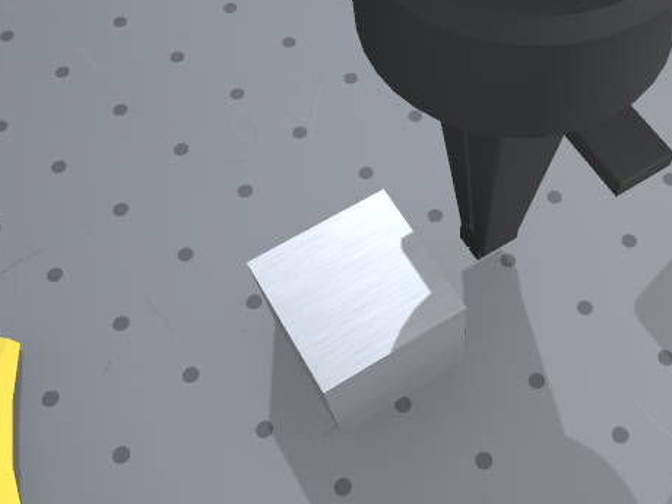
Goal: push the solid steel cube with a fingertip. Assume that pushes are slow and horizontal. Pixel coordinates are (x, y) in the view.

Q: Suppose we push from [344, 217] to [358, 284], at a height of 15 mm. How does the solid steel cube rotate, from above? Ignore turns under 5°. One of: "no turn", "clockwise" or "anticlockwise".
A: no turn

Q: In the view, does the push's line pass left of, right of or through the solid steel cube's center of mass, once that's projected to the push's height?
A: Through it

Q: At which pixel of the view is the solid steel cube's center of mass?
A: [362, 314]

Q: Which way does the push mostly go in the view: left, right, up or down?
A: down
